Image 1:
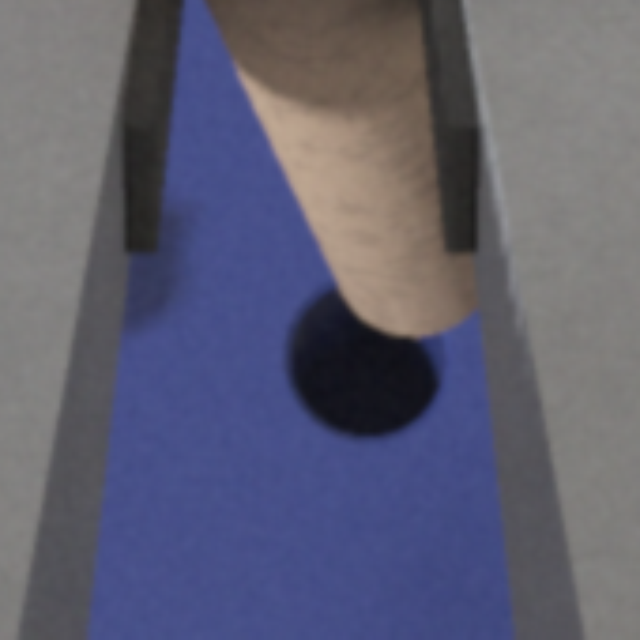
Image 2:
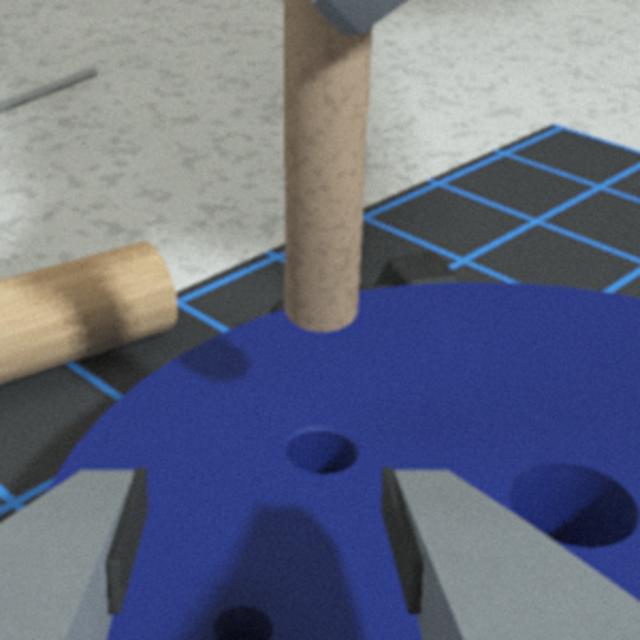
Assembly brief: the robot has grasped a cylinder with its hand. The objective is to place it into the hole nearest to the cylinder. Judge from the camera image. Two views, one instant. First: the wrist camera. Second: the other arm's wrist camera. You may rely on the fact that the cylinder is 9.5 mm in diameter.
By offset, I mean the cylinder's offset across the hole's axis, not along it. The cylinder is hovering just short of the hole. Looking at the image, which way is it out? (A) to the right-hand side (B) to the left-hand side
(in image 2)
B
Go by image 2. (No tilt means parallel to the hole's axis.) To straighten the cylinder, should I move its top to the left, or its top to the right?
Top to the right
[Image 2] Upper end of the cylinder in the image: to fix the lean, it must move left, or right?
right
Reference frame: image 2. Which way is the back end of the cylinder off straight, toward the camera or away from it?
Toward the camera, by 9°.
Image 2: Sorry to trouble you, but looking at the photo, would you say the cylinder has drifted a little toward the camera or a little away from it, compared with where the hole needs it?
away
